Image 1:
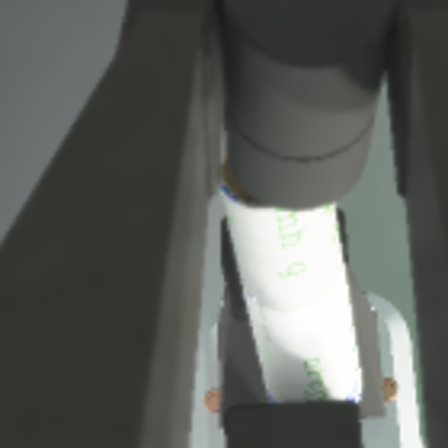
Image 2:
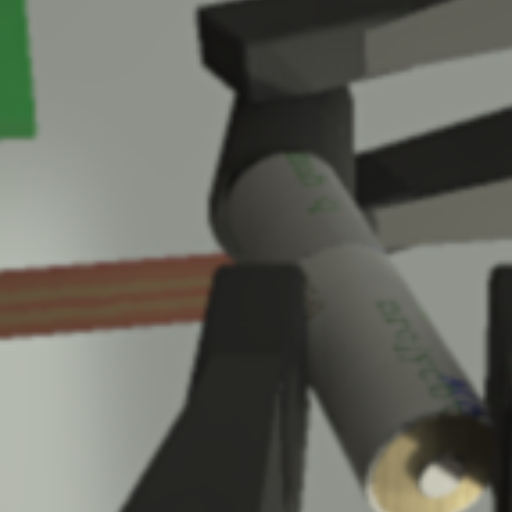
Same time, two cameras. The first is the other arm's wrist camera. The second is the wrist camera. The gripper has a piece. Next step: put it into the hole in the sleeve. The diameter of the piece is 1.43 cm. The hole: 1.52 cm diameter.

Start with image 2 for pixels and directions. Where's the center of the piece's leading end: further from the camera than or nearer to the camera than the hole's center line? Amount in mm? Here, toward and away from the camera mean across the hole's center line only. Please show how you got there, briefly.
Image 2: leading end at (283, 204), hole at (280, 213)
Image 1: leading end at (271, 164), hole at (296, 144)
Let g be the gap along the axis, d the offset away from image 2's camera, and s the offset to the right in image 2
s ≈ 0.3 mm
In image 2 it looks -1.1 mm out along the axis: 0.41 g + 0.91 d = -1.1
In image 1 it looks 2.9 mm out along the axis: 0.42 g - 0.26 d + 0.87 s = 2.9
Solving: g = 4.3 mm, d = -3.2 mm
Final answer: 3.2 mm nearer
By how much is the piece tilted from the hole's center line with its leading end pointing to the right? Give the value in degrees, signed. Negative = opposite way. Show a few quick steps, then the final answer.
Leading end at (283, 204)
50 mm back along its center line: (437, 469)
If it were straight, that would be at (254, 429)
The difference has a component of 189.8 px to the right
At about 10.93 px/mm, that's 189.8 / 10.93 = 17.4 mm
Its back end leans asin(17.4 / 50) = 20° that way, so its leading end points to the left
Final answer: -20
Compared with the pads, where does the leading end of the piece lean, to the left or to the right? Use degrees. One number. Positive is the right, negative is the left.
-20
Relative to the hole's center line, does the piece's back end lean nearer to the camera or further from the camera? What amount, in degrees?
5° further
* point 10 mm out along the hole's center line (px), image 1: (293, 175)
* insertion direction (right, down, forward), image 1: [0.05, -0.57, -0.82]
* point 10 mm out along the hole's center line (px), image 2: (275, 247)
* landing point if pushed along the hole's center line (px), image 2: (285, 190)
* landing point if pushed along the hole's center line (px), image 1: (272, 150)
